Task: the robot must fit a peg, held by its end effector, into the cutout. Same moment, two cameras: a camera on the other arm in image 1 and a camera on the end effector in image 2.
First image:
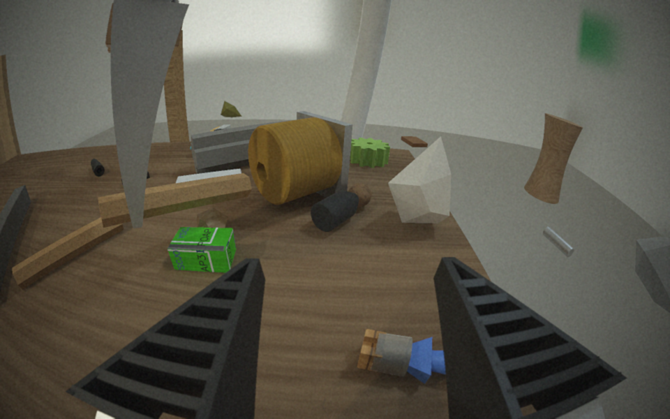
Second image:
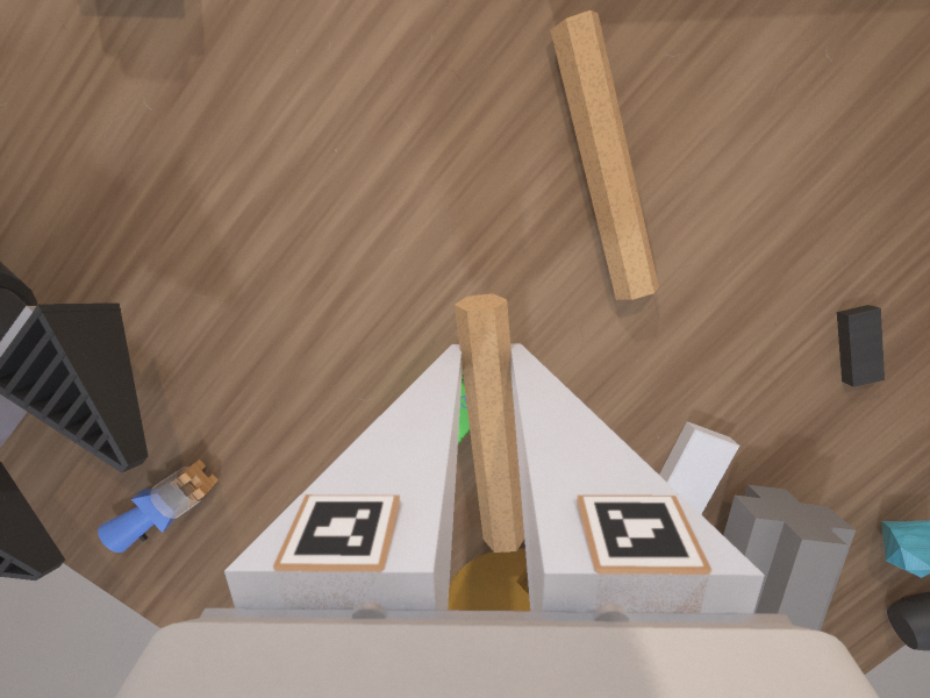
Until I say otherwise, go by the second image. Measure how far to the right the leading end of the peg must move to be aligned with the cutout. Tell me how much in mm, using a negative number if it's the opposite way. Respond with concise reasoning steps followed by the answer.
Tip at (504, 537), cutout at (537, 581)
Gap along the axis ≈ 20.4 mm
Pushed straight in, it lands at (504, 581)
Its miss has a component of 32.6 px to the left
Scale that way ≈ 2.48 px/mm
Offset = 32.6 / 2.48 = 13.1 mm
Answer: 13.1

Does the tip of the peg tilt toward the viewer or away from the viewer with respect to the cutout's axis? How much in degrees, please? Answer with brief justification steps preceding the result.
If it were straight, the peg would be seen about 55° from end-on
It's seen about 46° from end-on
Its tail end leans 55 - 46 = 9° toward the viewer, so its tip points away from the viewer
Answer: Away, 9 degrees
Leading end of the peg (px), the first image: (245, 184)
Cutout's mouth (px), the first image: (261, 172)
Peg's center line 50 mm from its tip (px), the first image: (177, 197)
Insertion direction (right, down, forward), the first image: [0.74, -0.30, 0.60]
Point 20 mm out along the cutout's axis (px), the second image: (537, 537)
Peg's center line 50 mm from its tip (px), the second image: (493, 431)
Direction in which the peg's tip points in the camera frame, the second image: [0.11, 0.91, 0.40]
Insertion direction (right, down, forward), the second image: [0.02, 0.97, 0.25]
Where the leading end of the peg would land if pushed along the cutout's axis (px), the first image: (270, 177)

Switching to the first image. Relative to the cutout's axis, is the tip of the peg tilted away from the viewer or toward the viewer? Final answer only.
Away

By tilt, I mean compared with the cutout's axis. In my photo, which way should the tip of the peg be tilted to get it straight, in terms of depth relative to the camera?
Toward the camera

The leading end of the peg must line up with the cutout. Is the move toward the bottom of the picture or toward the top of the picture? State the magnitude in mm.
Up, 5.6 mm

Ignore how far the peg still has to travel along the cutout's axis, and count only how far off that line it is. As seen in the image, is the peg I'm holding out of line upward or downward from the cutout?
downward
